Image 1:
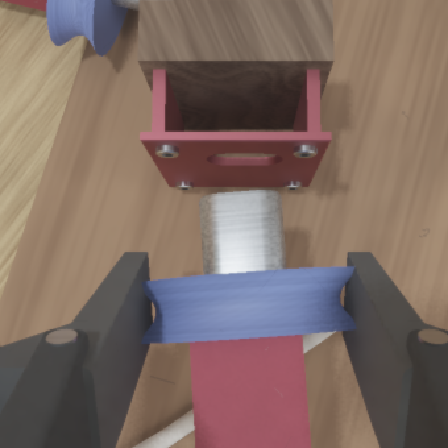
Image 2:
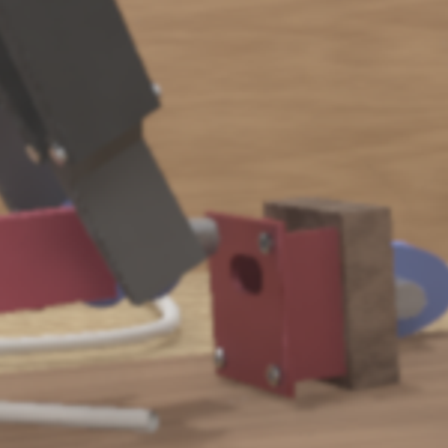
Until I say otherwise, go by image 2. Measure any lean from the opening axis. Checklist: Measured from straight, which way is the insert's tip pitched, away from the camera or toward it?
The tip is pitched 4° away from the camera.

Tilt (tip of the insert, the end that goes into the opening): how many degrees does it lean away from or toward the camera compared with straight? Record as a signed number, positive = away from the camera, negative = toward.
4°

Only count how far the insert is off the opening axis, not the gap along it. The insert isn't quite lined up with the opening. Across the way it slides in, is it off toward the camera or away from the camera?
toward

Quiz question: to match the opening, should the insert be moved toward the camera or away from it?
Away from it

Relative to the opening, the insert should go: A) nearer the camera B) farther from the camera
B

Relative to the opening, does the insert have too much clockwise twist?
No.

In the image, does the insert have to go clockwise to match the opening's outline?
Yes.

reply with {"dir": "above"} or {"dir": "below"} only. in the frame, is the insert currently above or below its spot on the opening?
{"dir": "above"}

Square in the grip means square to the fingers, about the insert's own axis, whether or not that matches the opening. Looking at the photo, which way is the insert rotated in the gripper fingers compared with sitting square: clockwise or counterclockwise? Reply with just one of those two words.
counterclockwise

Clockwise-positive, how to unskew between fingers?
+4°

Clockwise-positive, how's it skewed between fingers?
-4°
